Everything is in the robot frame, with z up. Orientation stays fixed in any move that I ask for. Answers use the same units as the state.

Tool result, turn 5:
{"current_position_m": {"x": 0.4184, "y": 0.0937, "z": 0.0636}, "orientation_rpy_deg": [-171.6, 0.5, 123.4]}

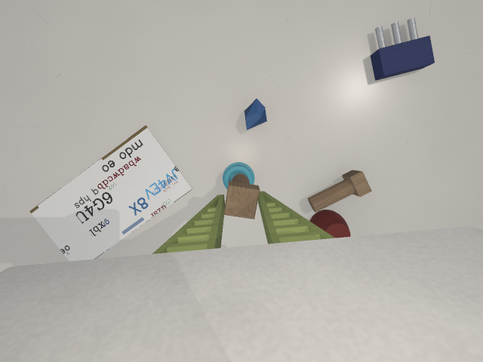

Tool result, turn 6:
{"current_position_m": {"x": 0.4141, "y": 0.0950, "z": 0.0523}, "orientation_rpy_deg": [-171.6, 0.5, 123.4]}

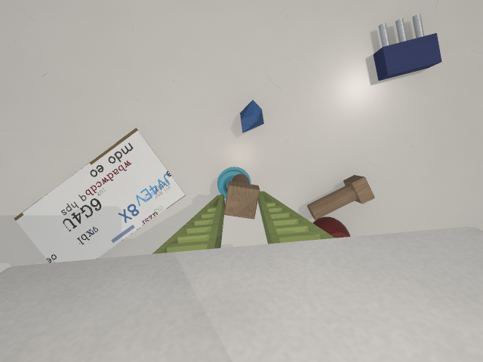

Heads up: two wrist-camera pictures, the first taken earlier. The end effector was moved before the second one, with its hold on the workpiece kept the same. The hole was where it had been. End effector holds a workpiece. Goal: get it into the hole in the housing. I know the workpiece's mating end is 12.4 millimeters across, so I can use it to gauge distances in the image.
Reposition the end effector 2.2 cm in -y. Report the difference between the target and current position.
{"x": 0.0000, "y": -0.0220, "z": 0.0000}
